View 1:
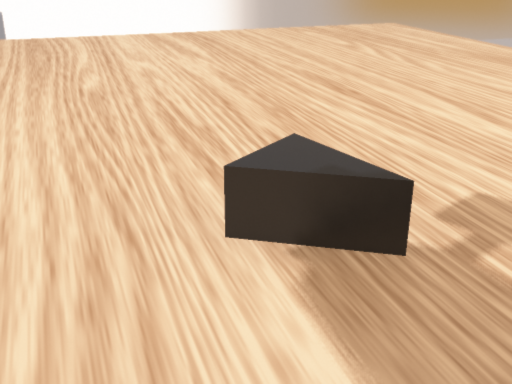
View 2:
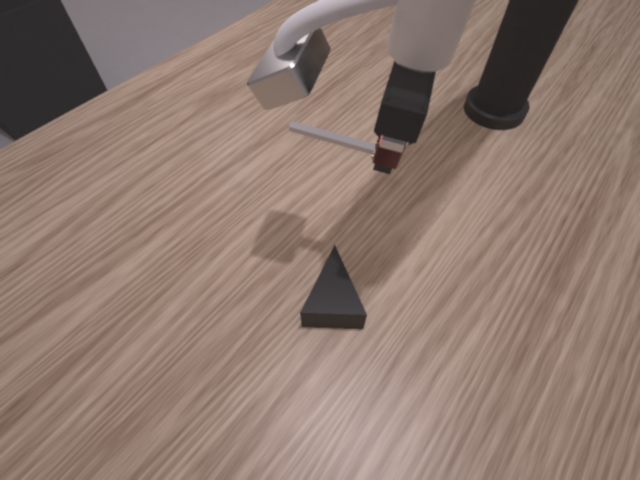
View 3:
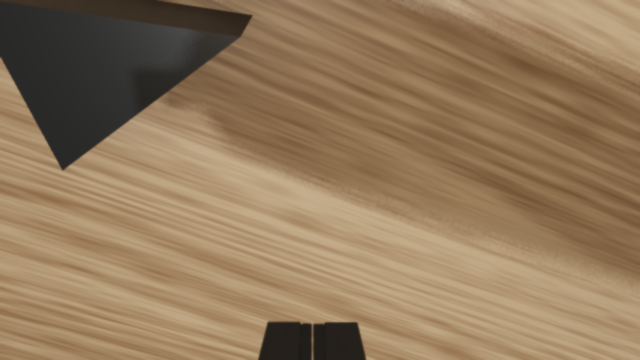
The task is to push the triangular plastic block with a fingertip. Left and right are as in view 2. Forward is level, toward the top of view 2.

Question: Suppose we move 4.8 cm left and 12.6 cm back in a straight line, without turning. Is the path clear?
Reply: Yes.
